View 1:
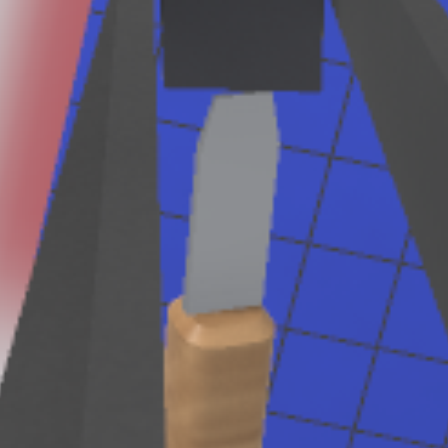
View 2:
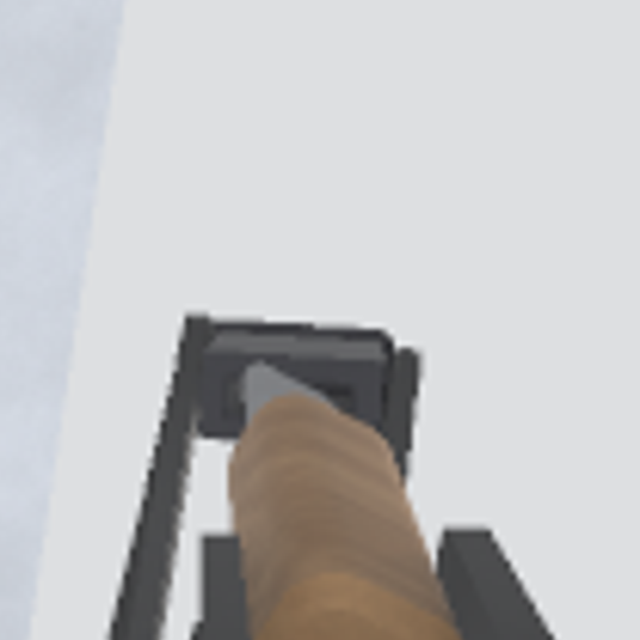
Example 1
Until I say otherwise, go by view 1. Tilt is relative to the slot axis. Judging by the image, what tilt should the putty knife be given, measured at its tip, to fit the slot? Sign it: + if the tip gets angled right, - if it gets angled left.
-6°

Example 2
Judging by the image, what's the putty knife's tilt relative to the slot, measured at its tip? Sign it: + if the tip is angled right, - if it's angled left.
6°

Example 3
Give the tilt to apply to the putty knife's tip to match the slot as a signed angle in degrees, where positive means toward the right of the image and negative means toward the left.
-6°

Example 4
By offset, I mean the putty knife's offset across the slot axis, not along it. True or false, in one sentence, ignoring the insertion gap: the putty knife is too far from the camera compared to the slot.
True, it is too far from the camera.

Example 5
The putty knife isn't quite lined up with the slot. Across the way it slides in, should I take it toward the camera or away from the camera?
toward

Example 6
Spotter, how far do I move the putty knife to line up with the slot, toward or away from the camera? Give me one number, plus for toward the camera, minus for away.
+2.8 mm

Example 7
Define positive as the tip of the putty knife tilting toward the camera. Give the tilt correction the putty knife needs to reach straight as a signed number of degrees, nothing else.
6

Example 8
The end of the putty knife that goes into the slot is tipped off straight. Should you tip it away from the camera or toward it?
toward
